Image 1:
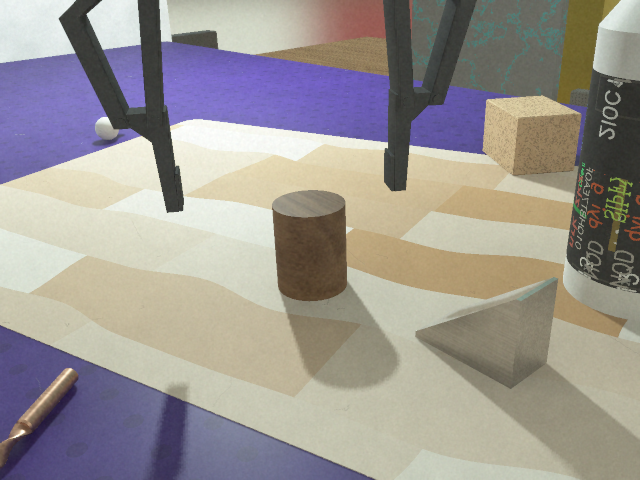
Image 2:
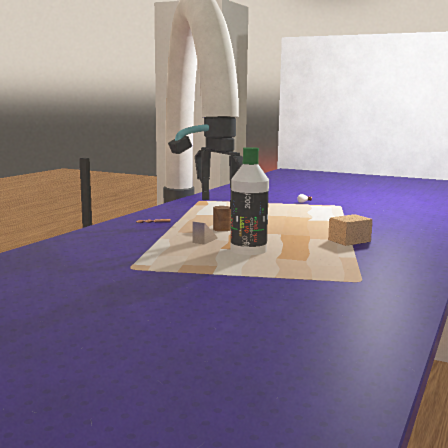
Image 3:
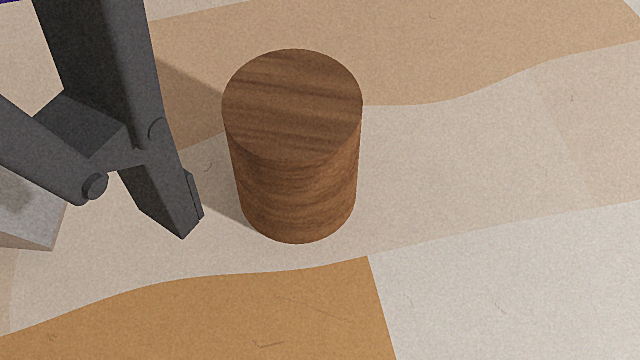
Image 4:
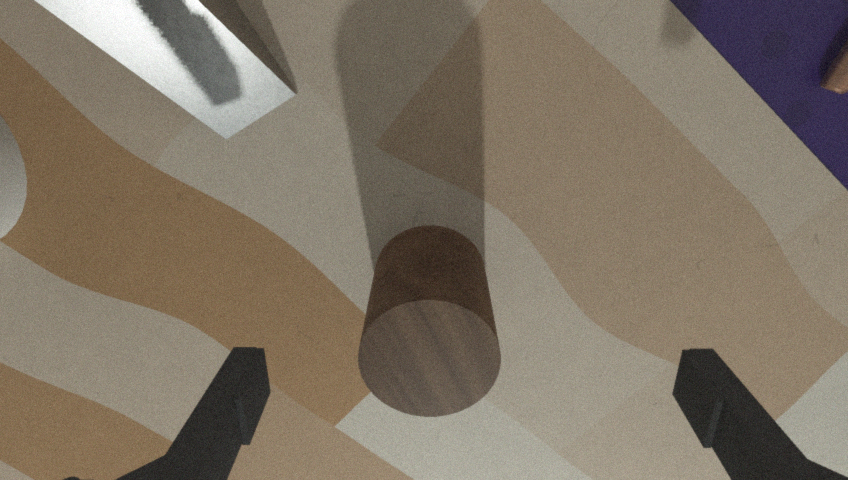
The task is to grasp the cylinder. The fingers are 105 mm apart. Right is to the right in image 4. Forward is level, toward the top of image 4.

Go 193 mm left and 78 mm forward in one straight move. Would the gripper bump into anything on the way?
Yes.
